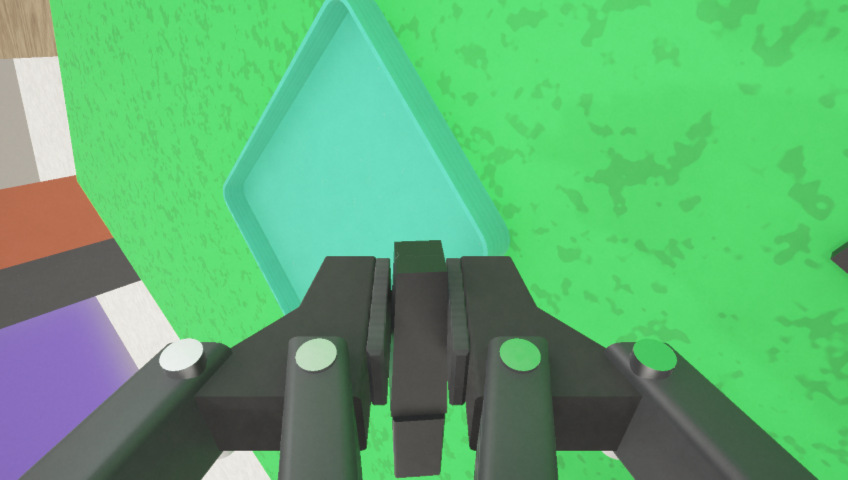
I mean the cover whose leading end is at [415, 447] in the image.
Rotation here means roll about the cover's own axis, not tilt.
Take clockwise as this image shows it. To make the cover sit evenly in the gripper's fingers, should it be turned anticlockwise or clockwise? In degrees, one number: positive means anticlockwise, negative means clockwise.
-5
